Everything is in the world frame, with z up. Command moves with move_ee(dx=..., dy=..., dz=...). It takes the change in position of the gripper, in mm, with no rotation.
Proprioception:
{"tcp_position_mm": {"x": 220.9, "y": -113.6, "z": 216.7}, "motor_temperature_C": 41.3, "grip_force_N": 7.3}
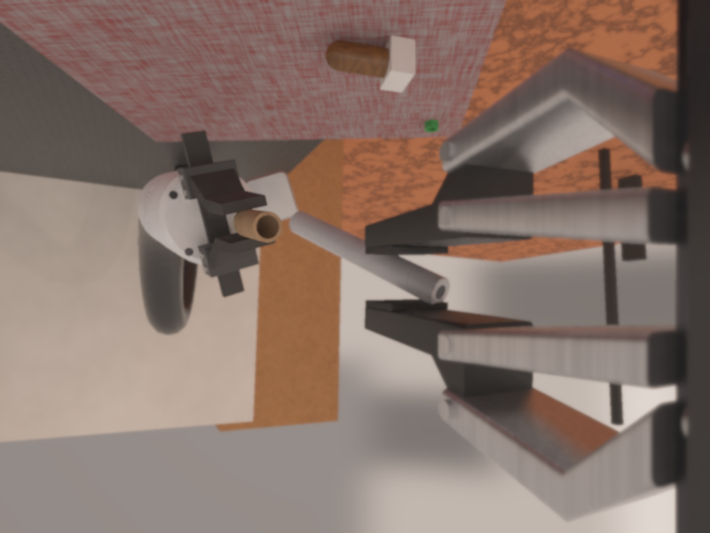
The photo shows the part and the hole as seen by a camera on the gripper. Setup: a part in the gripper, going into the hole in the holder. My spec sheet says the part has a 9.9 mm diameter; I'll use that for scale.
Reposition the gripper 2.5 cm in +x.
move_ee(dx=25.0, dy=0.0, dz=0.0)
